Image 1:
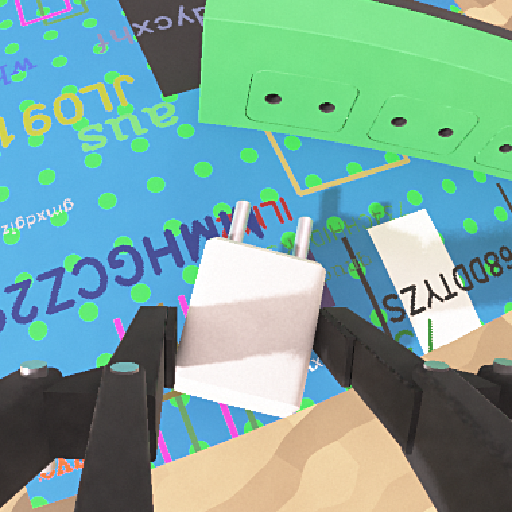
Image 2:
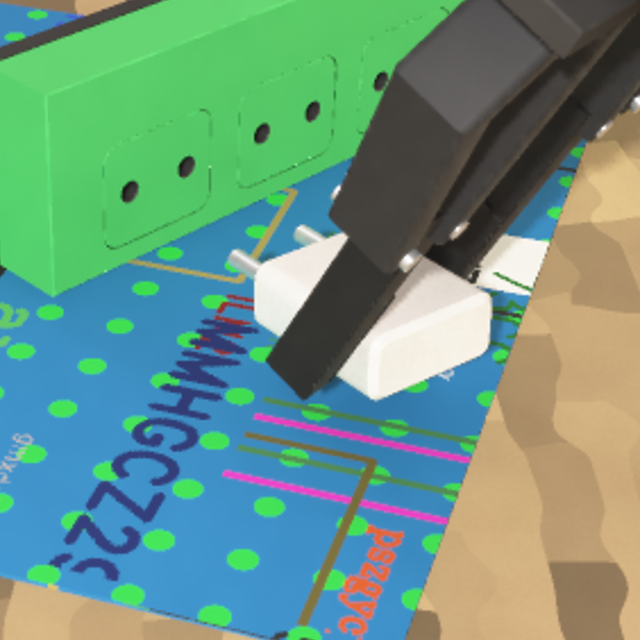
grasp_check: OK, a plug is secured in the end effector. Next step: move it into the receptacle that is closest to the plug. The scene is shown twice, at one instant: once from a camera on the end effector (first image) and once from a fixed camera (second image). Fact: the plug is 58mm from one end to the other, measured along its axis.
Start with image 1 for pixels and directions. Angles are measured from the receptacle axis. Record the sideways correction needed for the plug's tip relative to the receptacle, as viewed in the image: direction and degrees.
Left, 6.9°

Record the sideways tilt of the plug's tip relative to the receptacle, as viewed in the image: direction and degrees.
Right, 6.9°

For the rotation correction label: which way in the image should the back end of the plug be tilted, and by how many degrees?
Right, 6.9°

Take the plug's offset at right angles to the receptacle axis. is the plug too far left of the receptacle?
yes

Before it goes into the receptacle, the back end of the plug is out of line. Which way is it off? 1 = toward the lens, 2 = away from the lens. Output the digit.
1

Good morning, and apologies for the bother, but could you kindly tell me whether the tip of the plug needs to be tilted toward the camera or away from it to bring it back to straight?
Toward

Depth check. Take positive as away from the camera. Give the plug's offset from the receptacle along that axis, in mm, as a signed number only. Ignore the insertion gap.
-4.8

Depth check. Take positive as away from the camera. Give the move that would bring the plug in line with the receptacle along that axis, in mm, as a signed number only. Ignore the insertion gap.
+4.8
